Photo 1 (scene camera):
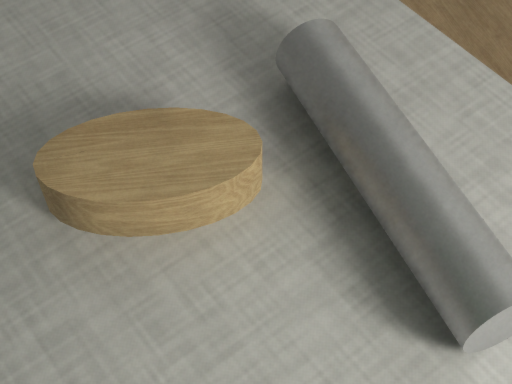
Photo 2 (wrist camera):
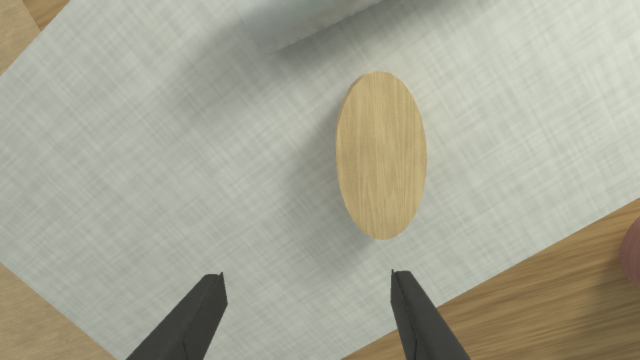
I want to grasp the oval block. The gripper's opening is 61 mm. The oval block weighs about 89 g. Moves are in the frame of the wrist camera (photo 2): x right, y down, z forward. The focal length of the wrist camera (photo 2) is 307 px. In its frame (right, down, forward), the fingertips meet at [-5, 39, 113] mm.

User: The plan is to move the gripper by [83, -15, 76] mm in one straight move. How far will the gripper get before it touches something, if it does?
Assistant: All the way
